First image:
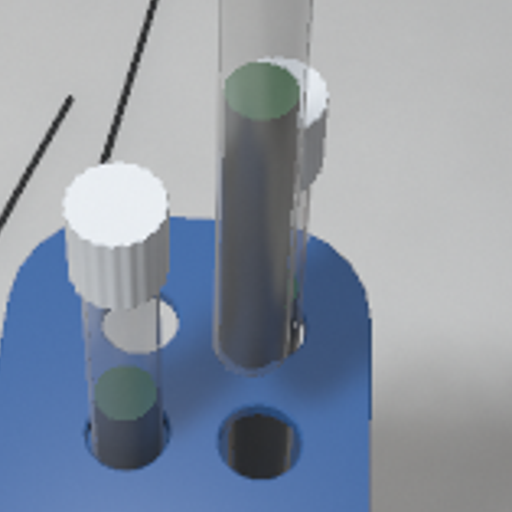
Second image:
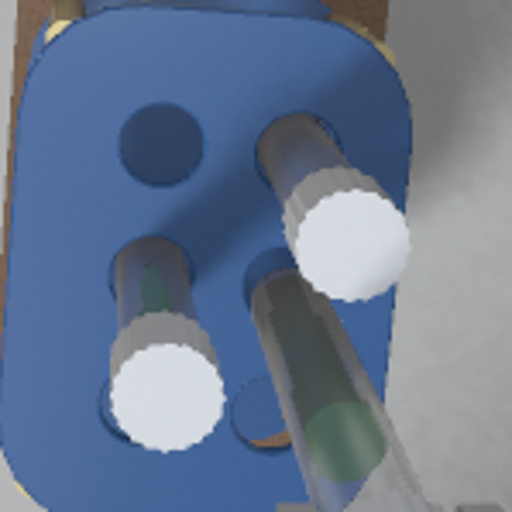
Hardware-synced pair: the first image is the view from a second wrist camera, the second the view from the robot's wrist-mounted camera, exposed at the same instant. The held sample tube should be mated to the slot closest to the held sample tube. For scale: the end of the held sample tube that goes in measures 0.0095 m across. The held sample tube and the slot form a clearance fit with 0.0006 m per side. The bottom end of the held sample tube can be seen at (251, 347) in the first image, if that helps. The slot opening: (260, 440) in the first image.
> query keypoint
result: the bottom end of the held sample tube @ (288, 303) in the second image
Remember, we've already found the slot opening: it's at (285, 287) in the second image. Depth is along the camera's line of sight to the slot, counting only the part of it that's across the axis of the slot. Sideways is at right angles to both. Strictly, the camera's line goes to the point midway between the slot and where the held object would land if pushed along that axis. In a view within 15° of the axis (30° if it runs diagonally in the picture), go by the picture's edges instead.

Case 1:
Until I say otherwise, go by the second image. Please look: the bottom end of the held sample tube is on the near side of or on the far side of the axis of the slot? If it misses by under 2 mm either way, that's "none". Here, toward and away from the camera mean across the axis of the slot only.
near side

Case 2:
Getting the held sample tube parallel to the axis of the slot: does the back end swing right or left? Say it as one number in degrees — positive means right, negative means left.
0.0

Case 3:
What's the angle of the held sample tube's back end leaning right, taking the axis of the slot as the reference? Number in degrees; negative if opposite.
0.0

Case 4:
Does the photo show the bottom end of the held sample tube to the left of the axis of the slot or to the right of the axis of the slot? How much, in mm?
0 mm

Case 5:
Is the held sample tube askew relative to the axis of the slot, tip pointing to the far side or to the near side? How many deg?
0.0°

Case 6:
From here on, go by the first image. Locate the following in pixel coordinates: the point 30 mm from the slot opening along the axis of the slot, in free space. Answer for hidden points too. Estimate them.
(267, 309)

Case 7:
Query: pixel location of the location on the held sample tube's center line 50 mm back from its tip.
(262, 80)

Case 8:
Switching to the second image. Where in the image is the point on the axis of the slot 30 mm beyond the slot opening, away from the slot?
(313, 356)

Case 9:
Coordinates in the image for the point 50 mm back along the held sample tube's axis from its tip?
(347, 448)

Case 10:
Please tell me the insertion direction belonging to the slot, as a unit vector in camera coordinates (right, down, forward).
[0.01, -0.19, 0.98]

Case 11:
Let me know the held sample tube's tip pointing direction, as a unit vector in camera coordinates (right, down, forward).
[0.01, -0.19, 0.98]

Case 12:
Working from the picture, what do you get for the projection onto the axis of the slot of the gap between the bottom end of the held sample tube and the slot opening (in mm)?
18 mm

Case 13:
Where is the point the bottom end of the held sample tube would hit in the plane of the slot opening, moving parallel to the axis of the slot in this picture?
(273, 266)

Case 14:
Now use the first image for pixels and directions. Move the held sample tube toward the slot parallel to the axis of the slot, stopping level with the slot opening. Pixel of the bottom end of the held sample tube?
(247, 421)
